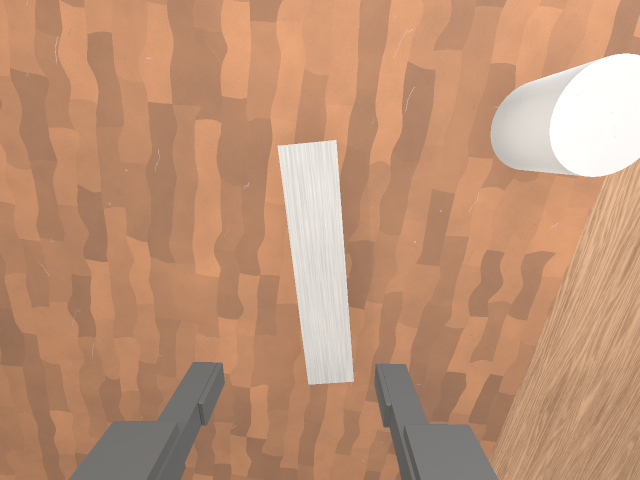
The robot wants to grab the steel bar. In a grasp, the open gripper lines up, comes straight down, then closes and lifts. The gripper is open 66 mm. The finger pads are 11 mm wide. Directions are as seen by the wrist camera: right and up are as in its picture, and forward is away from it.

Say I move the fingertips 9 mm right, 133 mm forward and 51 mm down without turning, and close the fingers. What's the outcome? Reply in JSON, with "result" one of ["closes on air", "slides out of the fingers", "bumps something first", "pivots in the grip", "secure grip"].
{"result": "pivots in the grip"}

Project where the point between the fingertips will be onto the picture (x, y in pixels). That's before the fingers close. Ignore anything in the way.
(319, 362)
